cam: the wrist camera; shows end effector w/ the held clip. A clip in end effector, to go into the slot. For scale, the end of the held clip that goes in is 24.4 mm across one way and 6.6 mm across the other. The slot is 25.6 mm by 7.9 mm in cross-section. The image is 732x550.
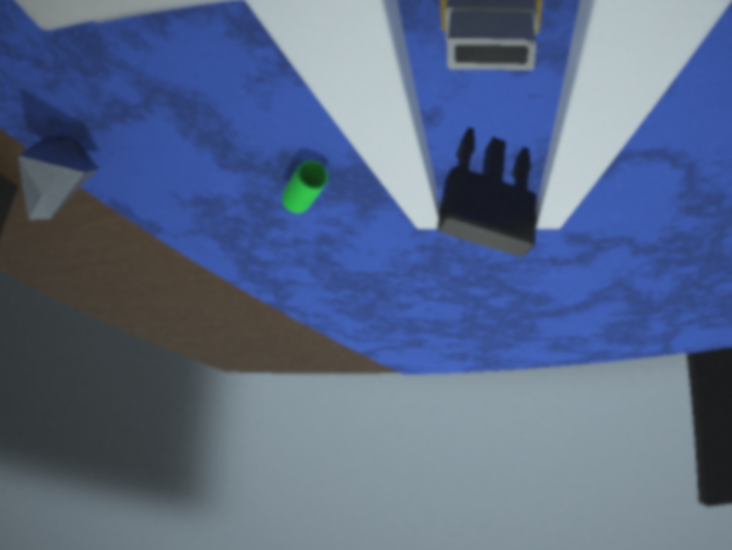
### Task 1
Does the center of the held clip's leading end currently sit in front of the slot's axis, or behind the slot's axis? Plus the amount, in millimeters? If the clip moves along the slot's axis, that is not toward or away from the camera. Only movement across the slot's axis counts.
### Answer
17.0 mm behind
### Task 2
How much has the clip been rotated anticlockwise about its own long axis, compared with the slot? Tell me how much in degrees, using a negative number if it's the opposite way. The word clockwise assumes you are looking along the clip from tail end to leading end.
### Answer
-22
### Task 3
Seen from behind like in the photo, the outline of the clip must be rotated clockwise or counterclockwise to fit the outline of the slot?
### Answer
counterclockwise
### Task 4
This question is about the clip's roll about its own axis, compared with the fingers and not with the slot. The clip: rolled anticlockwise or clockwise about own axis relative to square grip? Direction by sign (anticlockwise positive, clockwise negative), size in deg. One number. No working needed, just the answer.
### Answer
-23
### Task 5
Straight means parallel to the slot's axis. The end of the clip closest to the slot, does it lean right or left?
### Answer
It leans right.
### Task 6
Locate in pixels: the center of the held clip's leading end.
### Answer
[495, 144]
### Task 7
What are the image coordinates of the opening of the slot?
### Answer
[491, 54]
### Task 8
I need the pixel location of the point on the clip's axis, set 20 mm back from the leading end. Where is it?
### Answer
[491, 189]
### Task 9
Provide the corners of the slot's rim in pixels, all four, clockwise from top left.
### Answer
[454, 44], [529, 45], [527, 64], [454, 63]
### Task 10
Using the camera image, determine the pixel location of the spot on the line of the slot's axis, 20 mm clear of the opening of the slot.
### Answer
[491, 88]
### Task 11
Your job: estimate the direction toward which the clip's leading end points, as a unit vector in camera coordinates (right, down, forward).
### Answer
[0.08, -0.78, 0.63]
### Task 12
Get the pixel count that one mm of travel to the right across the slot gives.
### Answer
2.9
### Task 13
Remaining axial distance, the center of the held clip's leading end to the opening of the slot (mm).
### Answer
28.0 mm
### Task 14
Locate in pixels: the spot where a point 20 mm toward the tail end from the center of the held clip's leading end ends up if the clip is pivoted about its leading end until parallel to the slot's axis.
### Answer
[496, 188]
